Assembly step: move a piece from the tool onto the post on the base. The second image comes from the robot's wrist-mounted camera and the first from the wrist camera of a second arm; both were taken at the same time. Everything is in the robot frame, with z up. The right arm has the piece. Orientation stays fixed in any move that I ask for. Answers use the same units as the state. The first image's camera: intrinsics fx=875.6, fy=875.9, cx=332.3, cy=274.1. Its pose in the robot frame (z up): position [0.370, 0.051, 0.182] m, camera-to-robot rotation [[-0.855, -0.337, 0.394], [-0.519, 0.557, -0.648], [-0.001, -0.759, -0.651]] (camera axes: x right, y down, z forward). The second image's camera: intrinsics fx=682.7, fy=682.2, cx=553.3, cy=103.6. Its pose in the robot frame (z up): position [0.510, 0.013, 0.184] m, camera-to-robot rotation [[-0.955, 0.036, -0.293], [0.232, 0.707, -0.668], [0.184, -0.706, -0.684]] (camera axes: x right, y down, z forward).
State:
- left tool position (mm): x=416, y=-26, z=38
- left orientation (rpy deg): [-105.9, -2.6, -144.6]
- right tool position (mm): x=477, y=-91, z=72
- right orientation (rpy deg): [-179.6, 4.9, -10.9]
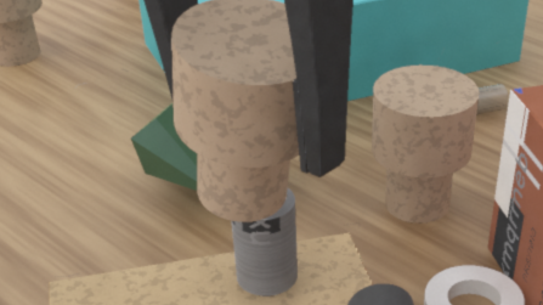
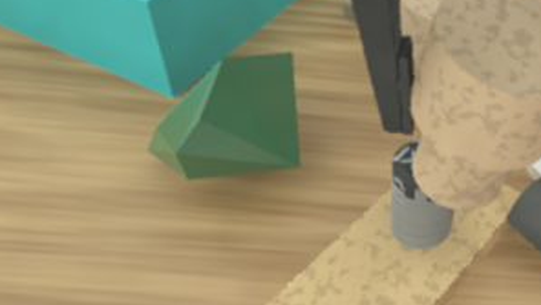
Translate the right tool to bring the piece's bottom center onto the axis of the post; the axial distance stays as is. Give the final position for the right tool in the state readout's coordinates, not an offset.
x=482, y=-106, z=72
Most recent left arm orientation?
[-105.9, -2.6, -144.6]
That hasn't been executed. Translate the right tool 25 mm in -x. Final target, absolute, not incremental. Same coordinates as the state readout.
x=452, y=-91, z=72
